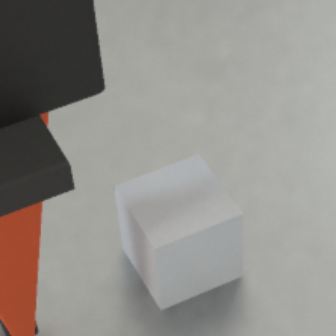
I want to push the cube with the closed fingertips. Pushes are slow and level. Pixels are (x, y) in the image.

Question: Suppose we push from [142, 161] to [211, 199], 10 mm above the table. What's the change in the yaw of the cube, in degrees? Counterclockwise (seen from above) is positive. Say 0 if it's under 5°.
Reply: -42
